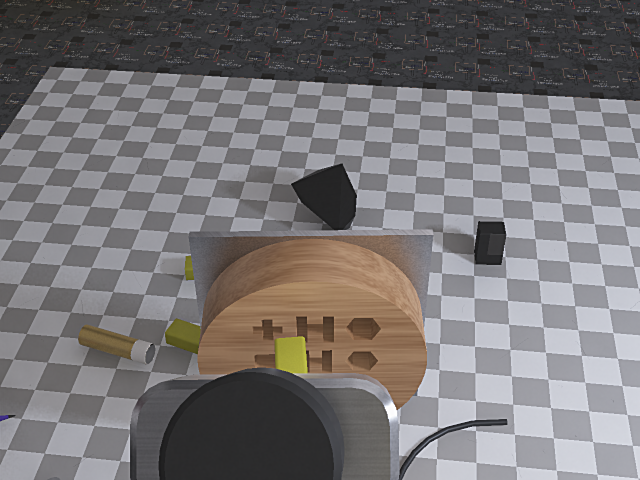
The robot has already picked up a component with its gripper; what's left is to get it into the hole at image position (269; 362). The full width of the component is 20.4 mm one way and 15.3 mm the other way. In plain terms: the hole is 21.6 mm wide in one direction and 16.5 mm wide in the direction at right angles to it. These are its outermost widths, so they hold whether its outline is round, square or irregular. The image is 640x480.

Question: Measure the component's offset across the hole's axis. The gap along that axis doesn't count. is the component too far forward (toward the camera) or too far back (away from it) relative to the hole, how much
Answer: too far forward, 41 mm

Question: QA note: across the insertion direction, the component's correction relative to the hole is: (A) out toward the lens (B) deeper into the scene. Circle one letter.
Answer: B
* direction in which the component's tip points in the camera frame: [-0.07, -0.65, 0.76]
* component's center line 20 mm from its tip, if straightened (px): [289, 368]

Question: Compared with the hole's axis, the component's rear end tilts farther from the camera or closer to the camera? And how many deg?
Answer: closer, 0.2°
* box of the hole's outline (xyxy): [253, 354, 285, 369]

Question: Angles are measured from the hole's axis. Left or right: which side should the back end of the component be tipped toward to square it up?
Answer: Left

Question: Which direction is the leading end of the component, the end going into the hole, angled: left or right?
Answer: left
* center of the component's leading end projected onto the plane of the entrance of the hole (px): [290, 322]
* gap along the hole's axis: 21 mm
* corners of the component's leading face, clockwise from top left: [274, 338], [304, 336], [306, 351], [275, 354]
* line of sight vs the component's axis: 47.3°
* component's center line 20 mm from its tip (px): [291, 368]
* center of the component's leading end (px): [290, 345]
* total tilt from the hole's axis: 3.4°
